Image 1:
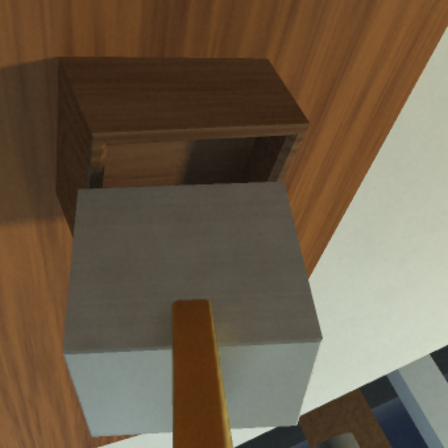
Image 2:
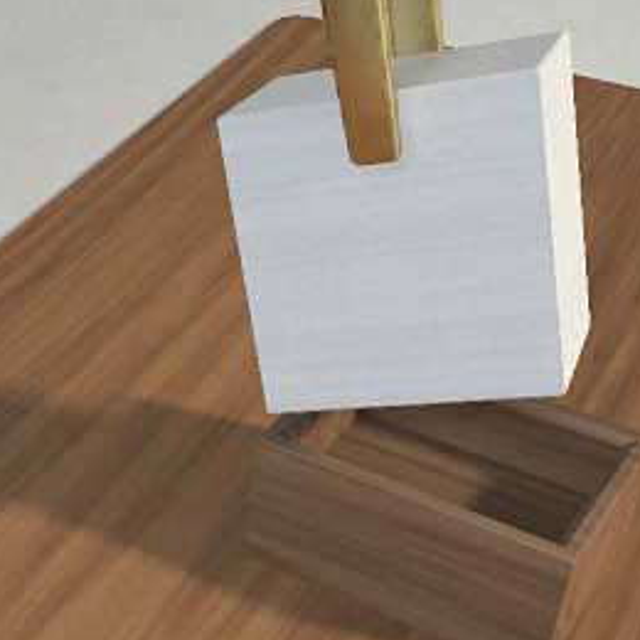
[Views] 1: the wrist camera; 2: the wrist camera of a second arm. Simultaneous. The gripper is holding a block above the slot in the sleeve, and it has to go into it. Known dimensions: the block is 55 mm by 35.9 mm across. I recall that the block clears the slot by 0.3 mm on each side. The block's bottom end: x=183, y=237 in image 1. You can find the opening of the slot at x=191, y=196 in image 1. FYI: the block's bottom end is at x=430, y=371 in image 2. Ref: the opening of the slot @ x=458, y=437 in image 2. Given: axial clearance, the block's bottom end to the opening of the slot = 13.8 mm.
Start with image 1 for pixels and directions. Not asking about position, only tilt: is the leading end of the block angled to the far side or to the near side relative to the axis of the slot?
far side

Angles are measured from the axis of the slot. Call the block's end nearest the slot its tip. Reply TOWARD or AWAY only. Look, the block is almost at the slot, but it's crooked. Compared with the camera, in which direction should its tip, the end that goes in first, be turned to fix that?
TOWARD

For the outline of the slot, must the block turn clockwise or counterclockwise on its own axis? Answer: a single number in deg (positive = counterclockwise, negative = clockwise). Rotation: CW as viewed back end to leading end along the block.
-12.5

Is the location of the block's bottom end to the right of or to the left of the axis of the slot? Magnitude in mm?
left, 7.5 mm

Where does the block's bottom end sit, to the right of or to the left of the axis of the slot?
left
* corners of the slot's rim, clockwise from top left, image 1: x=109, y=150, x=290, y=139, x=250, y=229, x=98, y=248
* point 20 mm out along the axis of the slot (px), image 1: x=215, y=245
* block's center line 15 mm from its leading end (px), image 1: x=185, y=273
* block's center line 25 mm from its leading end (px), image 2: x=414, y=244
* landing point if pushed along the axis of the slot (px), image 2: x=418, y=429
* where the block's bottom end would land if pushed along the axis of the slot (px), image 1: x=167, y=203
